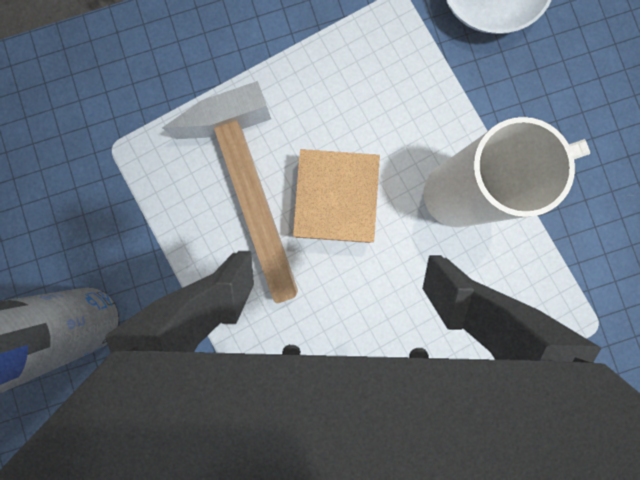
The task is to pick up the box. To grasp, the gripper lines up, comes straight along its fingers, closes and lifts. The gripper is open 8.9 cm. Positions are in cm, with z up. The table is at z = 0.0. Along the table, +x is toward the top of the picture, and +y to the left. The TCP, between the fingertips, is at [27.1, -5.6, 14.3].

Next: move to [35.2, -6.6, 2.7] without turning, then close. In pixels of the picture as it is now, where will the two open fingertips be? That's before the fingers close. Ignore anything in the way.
[294, 175] and [386, 178]

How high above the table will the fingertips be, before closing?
2.7 cm

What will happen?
It's held firmly, and lifts cleanly.

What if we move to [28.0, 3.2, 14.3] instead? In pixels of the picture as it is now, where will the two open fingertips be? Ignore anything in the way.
[83, 251] and [254, 255]

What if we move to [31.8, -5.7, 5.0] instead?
[281, 207] and [383, 210]

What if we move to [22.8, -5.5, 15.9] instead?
[241, 364] and [438, 369]

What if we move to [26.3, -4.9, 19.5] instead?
[189, 303] and [466, 309]

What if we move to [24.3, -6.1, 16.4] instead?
[252, 336] and [457, 341]

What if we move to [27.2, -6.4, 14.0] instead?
[270, 265] and [438, 269]

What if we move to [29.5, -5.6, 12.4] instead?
[261, 225] and [411, 229]

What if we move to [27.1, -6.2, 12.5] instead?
[270, 266] and [422, 269]
